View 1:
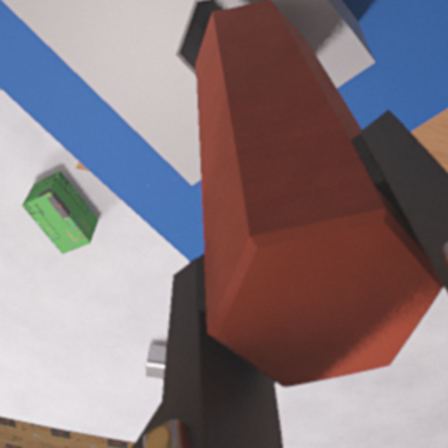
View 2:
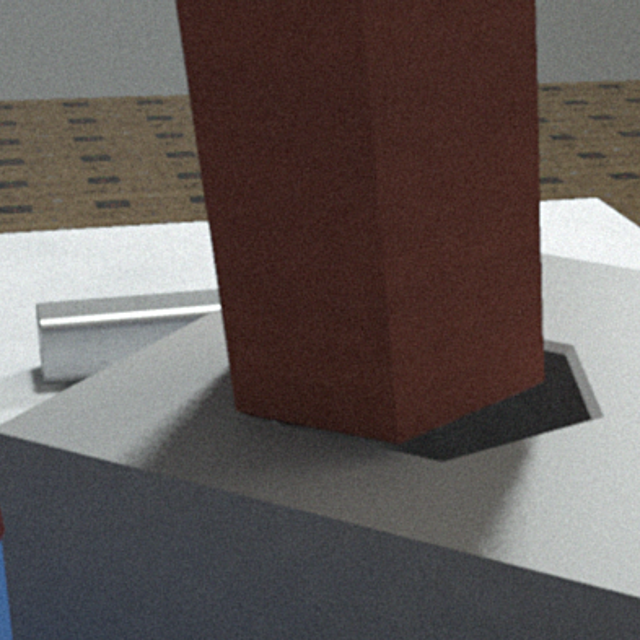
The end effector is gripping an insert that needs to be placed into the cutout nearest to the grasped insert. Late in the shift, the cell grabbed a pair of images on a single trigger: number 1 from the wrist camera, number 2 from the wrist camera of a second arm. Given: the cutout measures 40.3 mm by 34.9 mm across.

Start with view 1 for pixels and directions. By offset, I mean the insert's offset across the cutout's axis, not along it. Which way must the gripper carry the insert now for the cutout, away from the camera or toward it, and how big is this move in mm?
Toward the camera, 0.6 mm.

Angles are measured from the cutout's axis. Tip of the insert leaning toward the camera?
No

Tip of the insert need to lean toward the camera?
Yes

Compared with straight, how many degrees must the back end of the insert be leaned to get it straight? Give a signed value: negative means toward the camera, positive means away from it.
+4.8°

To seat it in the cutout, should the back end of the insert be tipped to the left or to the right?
left

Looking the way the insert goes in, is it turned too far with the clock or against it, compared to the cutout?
Against it

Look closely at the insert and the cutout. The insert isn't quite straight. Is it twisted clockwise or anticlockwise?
anticlockwise

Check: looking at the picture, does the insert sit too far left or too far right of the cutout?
Too far right
